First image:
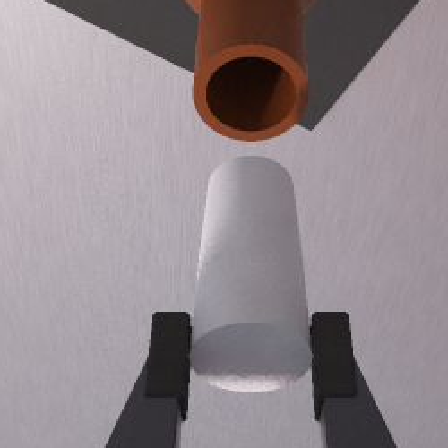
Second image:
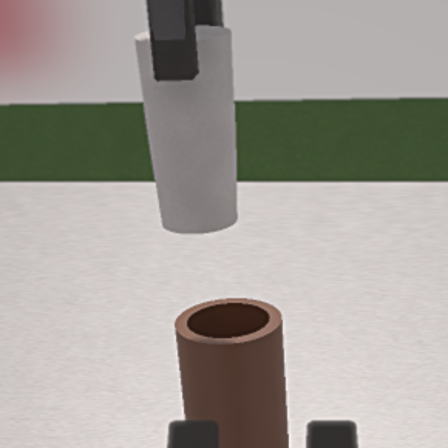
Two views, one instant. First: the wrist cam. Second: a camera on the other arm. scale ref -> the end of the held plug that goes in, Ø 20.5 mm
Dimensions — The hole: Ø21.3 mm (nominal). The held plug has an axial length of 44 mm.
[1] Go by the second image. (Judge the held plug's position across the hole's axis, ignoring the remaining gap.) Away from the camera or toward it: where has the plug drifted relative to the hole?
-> Away from it
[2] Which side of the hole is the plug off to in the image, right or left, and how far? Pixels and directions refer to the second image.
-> Left, 5.0 mm
